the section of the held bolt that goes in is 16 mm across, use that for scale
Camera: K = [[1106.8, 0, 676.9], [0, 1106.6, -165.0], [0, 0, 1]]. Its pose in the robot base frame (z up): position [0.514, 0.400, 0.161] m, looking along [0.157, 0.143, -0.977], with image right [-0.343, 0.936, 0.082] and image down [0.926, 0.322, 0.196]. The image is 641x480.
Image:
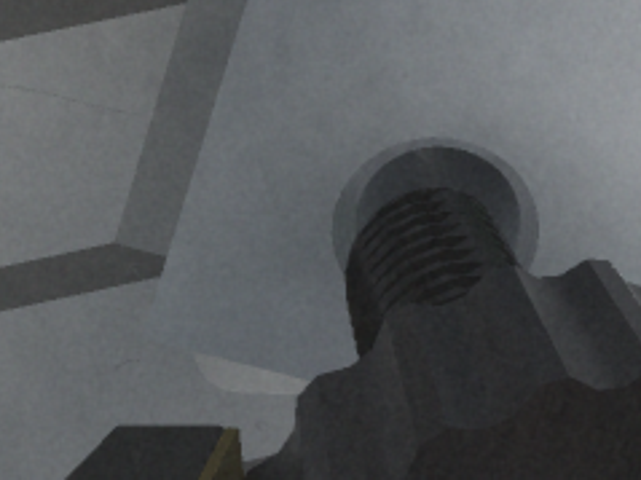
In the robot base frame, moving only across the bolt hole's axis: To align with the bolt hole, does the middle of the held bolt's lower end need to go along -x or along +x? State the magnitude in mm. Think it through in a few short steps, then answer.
Move right ≈ 0.4 mm, along [-0.09, 1.00, 0.00]
Move to the far side ≈ -1.8 mm, along [1.00, 0.09, 0.00]
x: 0.4 × -0.09 + -1.8 × 1.0 = -1.8 mm
=> 1.8 mm -x
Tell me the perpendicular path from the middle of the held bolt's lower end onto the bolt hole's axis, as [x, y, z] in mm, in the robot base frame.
[-1.8, 0.3, 0.0]
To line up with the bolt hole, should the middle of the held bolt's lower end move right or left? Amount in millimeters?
0.4 mm right
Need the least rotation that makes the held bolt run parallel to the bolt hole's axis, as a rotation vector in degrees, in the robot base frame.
[15, 10, 0]
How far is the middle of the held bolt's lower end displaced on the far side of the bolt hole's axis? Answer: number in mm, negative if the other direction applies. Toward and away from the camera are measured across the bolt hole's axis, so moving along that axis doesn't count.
+1.8
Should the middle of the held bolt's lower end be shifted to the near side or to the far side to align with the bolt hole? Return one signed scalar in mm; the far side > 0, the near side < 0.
-1.8
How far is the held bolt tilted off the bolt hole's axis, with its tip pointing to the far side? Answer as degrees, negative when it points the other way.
+9
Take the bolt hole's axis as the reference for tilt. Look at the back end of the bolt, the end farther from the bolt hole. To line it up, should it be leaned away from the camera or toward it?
Away
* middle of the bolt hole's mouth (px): (436, 232)
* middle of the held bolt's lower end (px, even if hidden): (424, 260)
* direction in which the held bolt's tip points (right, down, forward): [-0.37, -0.11, 0.92]
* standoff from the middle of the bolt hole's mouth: 2.4 mm
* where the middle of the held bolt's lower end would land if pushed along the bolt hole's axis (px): (428, 247)
